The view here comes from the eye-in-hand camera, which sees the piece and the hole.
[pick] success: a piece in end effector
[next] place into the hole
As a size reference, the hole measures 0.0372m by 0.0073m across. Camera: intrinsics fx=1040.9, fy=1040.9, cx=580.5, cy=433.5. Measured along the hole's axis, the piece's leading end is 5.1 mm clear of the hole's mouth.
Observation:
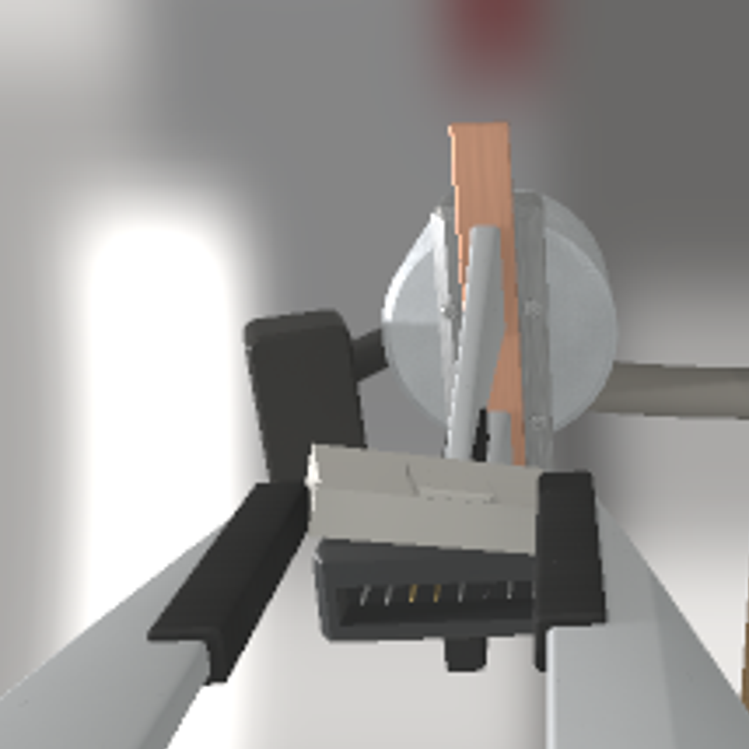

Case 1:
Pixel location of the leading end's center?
(427, 475)

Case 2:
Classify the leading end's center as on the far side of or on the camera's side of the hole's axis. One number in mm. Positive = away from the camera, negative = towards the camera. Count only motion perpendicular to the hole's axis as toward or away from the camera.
-23.9

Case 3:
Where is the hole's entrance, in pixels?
(447, 603)

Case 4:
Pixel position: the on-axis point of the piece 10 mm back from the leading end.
(438, 499)

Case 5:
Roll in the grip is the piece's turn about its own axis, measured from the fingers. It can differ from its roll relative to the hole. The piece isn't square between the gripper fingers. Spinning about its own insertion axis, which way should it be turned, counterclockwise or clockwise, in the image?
counterclockwise

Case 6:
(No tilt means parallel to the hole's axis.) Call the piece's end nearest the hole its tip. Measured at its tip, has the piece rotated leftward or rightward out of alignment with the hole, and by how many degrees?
Leftward, 15°

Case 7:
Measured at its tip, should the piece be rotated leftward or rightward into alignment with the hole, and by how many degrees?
Rightward, 15°

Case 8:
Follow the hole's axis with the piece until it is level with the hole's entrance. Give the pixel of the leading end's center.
(431, 464)

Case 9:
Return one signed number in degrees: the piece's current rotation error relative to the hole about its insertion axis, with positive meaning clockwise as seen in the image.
14

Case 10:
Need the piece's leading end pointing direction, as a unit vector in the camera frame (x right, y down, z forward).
[-0.30, -0.32, 0.90]
